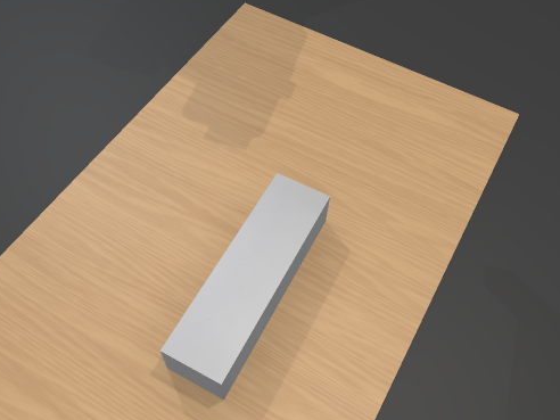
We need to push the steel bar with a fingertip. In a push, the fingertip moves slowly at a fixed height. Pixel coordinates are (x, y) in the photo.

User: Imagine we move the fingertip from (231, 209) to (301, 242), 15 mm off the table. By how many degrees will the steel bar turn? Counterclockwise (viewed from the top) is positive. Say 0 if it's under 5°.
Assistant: -30
